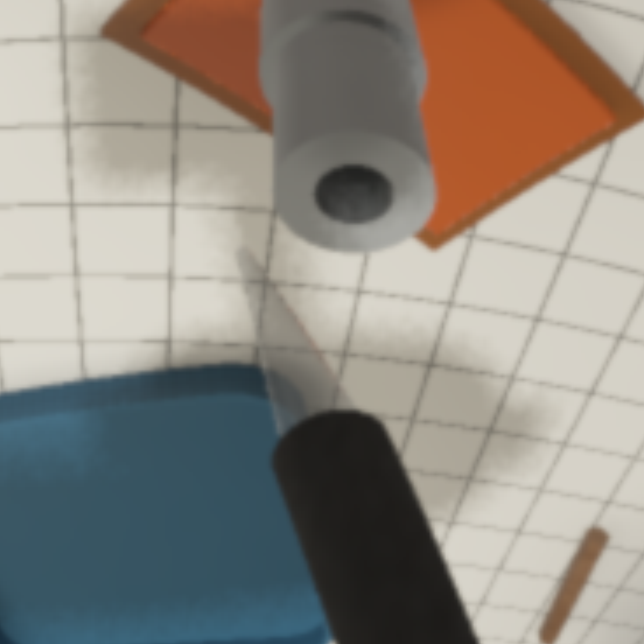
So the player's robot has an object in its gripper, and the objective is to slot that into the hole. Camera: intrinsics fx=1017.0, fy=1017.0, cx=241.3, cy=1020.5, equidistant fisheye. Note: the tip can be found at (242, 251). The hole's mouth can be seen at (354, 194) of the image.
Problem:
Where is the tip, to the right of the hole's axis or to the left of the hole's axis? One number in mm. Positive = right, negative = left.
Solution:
-12.9
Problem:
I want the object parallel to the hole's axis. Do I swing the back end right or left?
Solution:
Left
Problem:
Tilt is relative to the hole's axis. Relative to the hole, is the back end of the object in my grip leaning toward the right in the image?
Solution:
Yes
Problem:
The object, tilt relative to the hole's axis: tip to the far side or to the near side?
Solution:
Far side
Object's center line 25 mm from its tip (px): (302, 385)
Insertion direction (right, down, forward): [0.02, -0.98, 0.17]
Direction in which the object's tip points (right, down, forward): [-0.23, -0.95, 0.21]
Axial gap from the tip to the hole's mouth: 12.7 mm
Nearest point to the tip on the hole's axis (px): (358, 252)
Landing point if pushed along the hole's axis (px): (245, 194)
